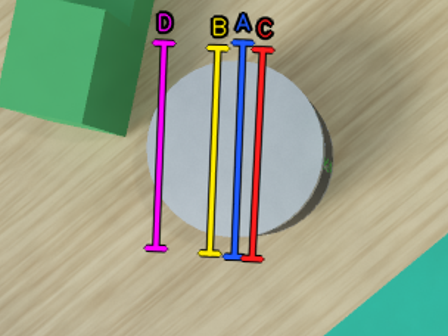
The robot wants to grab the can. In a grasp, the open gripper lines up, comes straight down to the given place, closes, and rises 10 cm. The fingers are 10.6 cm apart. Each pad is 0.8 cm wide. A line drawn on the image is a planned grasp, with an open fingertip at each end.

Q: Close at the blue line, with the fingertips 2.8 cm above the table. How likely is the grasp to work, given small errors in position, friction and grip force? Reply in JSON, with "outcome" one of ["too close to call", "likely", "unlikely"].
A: {"outcome": "likely"}
